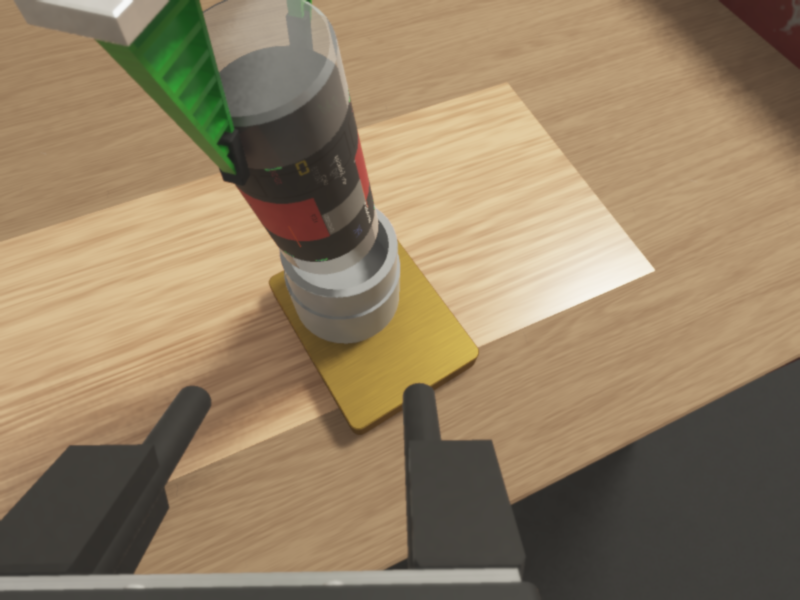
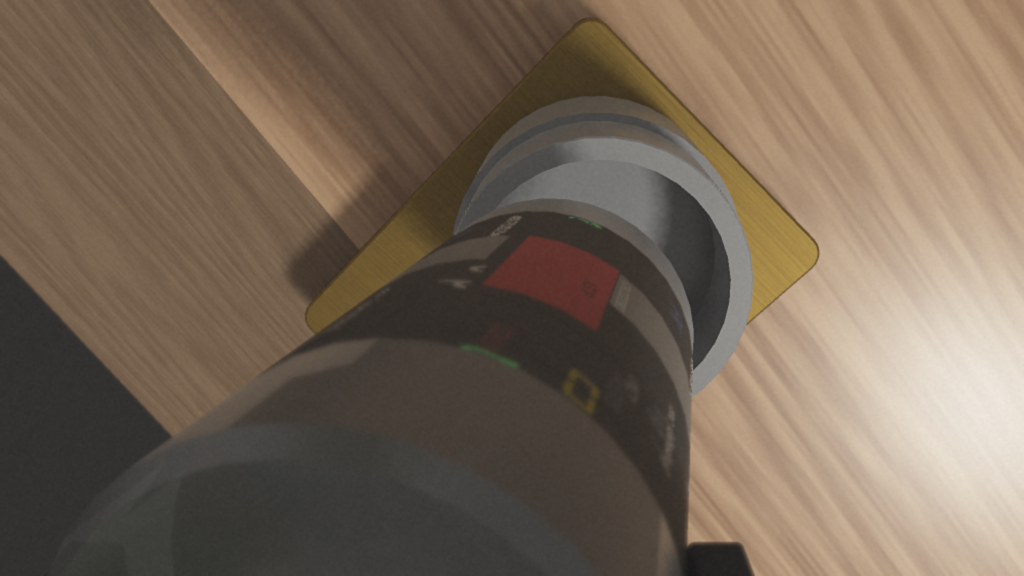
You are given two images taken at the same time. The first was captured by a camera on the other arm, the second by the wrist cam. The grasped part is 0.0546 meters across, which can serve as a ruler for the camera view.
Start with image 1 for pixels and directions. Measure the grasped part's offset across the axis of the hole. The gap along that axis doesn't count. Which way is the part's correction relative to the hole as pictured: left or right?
Right
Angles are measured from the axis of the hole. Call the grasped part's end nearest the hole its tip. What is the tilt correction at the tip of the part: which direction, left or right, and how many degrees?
Left, 6°
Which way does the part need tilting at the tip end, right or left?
Left
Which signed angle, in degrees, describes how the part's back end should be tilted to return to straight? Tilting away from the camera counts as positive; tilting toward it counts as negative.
+5°
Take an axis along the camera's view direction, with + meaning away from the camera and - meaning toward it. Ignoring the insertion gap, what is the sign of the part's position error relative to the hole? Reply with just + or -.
-
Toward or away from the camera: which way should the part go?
Away from the camera
